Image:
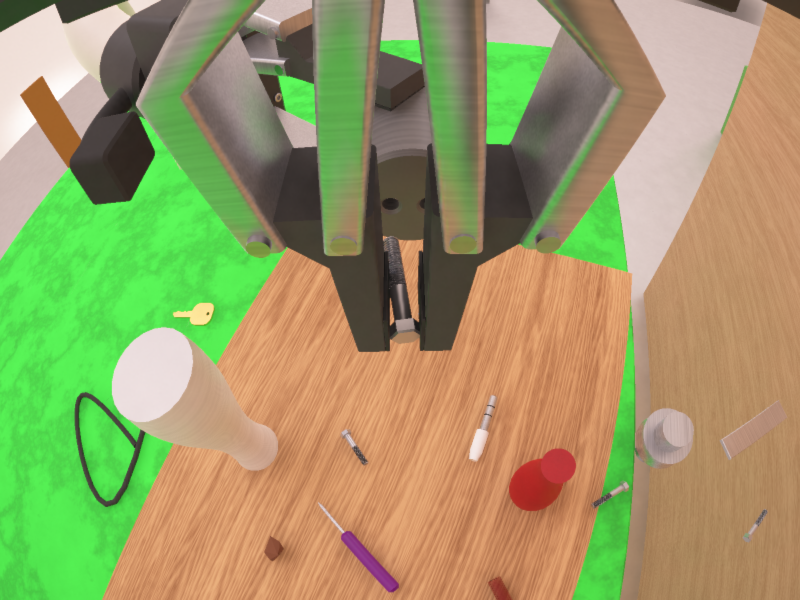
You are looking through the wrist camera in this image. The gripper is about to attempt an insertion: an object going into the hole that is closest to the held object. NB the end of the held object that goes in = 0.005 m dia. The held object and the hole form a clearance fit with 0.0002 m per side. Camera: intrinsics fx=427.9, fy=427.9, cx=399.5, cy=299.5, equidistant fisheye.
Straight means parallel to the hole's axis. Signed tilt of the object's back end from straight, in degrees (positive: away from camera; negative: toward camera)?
+3.1°
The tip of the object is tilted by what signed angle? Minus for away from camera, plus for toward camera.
+3.1°
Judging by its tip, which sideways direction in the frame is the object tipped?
Left
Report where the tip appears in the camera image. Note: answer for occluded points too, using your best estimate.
[390, 241]
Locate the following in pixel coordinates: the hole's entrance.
[390, 206]
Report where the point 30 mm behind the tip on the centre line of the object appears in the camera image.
[405, 333]
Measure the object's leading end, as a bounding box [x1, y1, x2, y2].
[382, 236, 398, 246]
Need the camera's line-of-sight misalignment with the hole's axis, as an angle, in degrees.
45.0 deg
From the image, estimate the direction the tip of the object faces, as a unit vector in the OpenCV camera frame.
[-0.14, -0.86, 0.48]
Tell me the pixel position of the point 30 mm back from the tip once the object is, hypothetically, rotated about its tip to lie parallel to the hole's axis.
[389, 331]
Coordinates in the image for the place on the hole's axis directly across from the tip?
[390, 241]
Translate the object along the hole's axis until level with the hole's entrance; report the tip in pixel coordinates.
[390, 206]
